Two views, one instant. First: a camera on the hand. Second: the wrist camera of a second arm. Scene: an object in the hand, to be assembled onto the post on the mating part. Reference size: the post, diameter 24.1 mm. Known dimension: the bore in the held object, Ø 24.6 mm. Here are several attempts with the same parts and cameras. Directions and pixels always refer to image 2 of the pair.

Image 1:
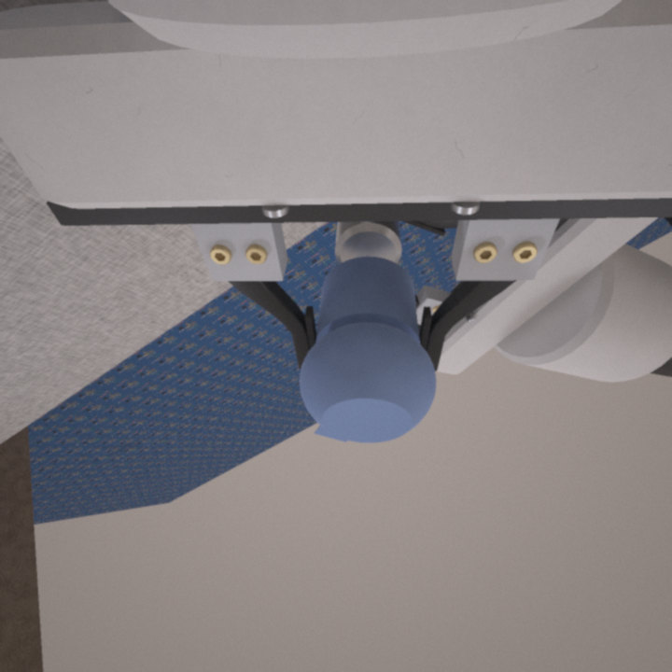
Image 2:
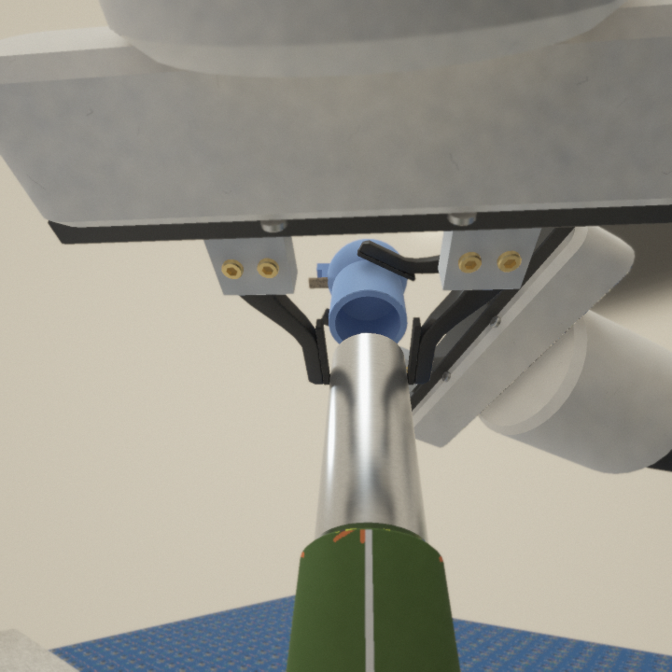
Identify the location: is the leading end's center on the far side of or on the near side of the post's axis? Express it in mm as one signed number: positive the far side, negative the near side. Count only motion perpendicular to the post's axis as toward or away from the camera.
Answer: 0.0
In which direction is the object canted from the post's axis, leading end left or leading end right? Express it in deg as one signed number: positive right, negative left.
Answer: 0
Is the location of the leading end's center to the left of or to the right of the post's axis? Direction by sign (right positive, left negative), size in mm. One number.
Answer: 0.0
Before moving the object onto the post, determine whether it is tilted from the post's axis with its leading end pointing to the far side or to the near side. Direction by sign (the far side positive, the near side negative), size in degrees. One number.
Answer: 0
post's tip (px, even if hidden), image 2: [368, 358]
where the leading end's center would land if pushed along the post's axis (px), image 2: [368, 358]

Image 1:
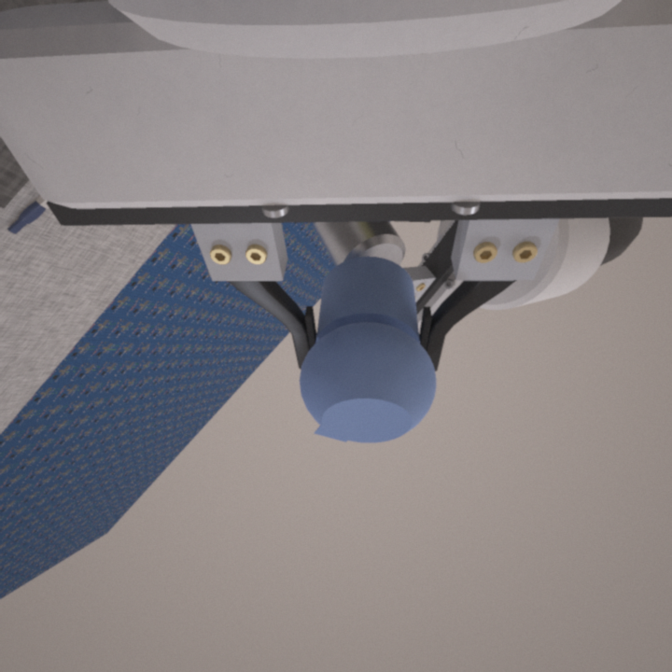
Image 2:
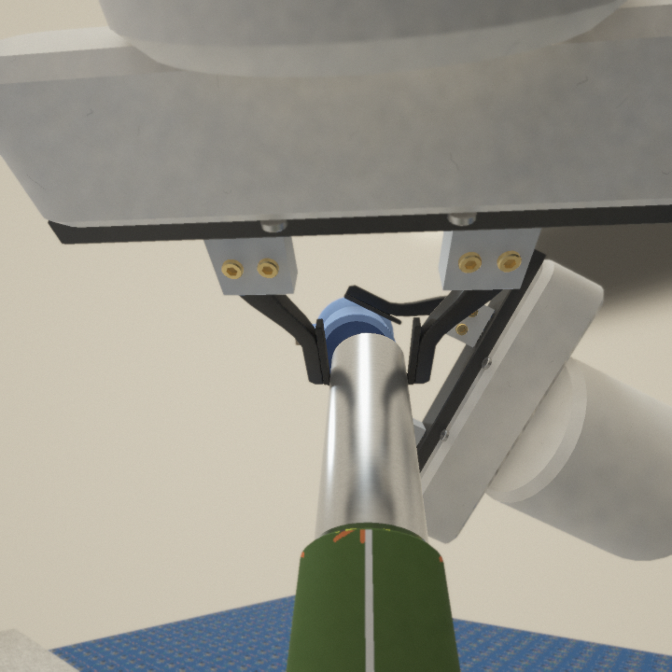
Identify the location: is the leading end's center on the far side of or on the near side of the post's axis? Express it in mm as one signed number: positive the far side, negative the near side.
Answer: 5.2
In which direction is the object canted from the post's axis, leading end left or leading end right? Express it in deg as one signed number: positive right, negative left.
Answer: 3
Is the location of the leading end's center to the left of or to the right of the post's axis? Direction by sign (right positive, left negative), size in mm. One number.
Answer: -4.1
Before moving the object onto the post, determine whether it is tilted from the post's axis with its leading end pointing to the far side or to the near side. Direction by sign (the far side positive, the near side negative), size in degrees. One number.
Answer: -26
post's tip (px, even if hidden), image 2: [368, 358]
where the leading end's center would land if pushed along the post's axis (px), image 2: [356, 370]

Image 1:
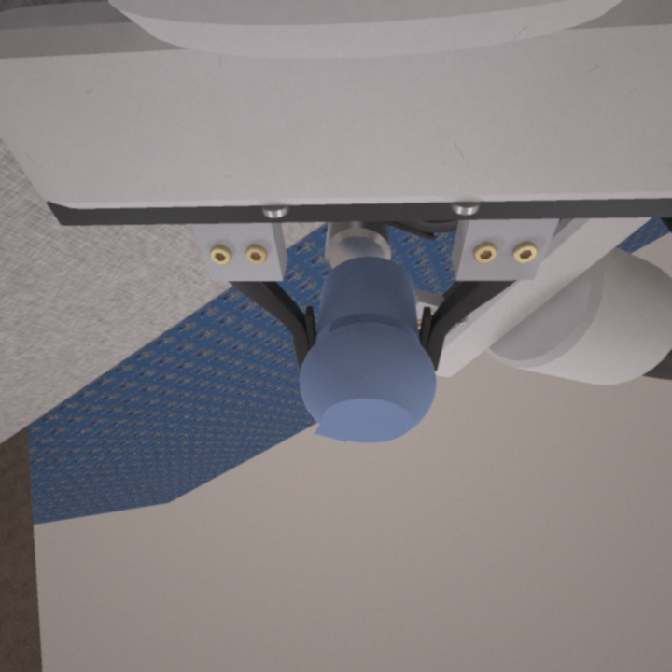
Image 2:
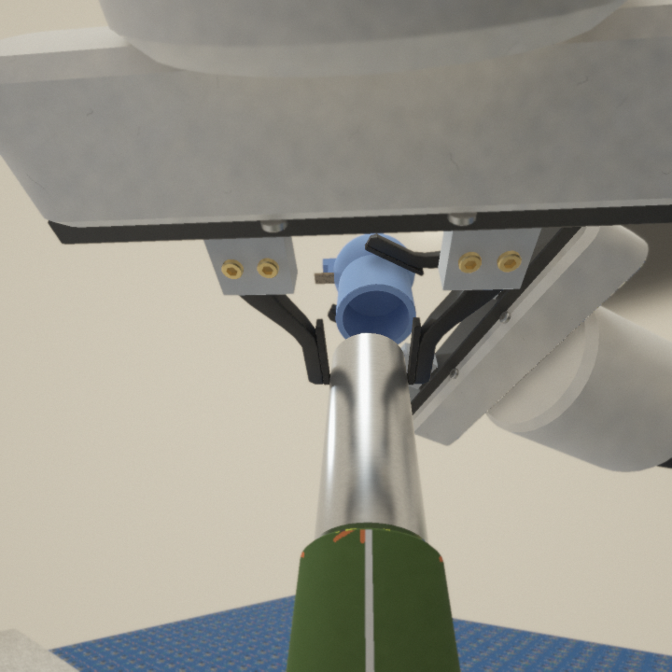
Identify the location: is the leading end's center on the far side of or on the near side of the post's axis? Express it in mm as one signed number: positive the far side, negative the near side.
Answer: -2.7
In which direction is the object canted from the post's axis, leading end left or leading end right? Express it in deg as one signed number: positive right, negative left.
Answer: 0
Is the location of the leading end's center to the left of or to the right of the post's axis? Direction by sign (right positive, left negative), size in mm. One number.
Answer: 3.0
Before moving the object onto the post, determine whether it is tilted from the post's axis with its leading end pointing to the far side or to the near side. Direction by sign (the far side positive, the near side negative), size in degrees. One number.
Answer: 0
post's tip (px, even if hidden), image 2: [368, 358]
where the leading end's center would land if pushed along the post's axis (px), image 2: [377, 352]

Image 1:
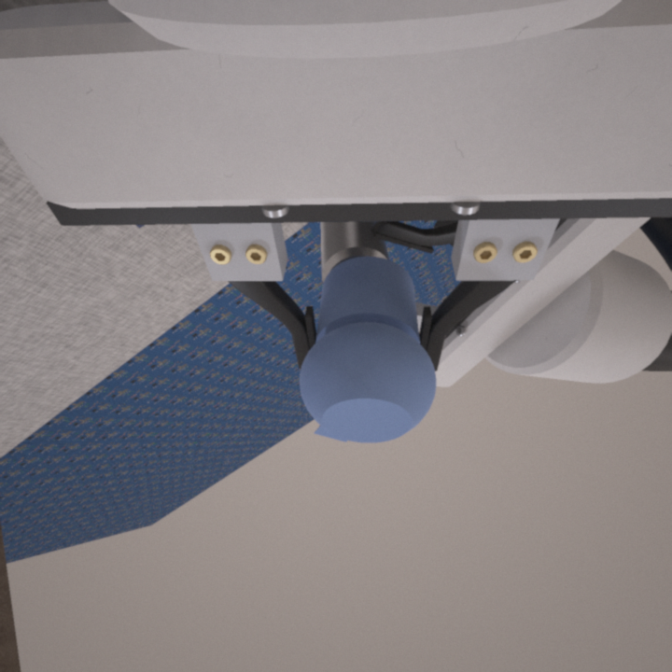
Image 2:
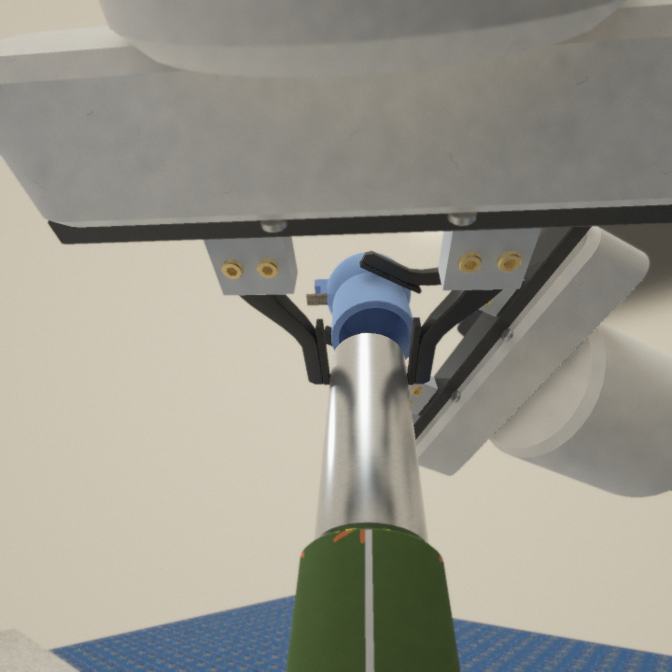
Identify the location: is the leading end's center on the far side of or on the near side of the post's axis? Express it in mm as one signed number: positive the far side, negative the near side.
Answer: -2.2
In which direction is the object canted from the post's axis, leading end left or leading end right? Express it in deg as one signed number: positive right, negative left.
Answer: 3
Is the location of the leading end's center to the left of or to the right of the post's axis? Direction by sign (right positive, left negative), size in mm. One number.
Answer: 2.1
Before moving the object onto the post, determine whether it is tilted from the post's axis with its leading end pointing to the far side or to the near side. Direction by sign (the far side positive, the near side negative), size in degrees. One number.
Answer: -5
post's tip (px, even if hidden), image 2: [368, 358]
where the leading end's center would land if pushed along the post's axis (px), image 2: [374, 353]
